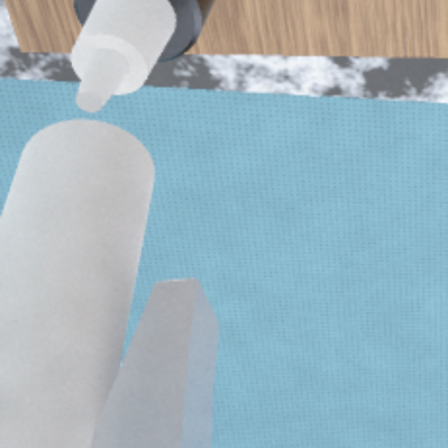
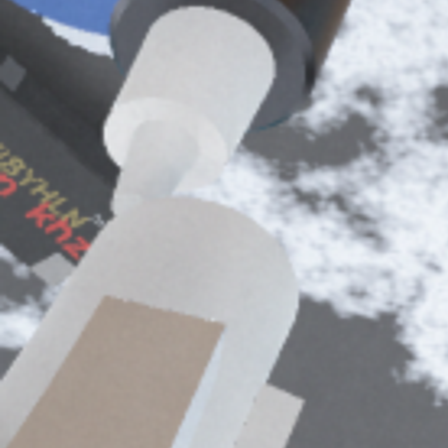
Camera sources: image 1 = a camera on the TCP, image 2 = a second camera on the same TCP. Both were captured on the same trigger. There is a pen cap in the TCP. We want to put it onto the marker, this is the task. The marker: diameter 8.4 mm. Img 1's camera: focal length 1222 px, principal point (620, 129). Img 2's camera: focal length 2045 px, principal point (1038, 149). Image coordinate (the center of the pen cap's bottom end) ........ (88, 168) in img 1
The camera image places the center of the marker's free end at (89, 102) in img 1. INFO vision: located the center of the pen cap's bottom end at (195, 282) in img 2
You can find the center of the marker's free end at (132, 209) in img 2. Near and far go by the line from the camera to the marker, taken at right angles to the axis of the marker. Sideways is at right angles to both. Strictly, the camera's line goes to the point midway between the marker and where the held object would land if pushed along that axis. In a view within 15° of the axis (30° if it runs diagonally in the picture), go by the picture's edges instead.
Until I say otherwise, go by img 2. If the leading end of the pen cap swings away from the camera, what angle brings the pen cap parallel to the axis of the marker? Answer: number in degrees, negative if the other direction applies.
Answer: -10

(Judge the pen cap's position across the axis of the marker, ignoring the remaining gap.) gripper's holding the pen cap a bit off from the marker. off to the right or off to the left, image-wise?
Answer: to the right

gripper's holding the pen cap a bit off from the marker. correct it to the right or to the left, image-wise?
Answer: to the left

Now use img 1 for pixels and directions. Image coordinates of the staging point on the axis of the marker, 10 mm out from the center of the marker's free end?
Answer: (54, 166)

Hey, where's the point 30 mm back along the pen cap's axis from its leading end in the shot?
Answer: (30, 397)

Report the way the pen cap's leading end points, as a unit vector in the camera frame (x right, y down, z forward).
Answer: [-0.19, -0.58, 0.79]

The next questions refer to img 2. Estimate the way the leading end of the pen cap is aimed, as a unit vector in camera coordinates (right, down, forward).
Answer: [-0.07, -0.47, 0.88]

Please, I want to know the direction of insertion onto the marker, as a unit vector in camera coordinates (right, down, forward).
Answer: [-0.02, -0.61, 0.79]

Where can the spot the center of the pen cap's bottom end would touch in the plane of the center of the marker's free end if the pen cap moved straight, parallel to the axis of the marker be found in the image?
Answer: (216, 237)

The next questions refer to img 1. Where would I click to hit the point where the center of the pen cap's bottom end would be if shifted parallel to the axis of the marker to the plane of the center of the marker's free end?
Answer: (102, 142)

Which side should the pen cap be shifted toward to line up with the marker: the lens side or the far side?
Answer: the lens side

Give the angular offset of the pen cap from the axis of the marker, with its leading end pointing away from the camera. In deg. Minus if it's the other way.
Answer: 7

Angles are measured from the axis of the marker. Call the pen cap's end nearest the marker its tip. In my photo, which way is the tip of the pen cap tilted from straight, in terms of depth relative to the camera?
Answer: Away from the camera
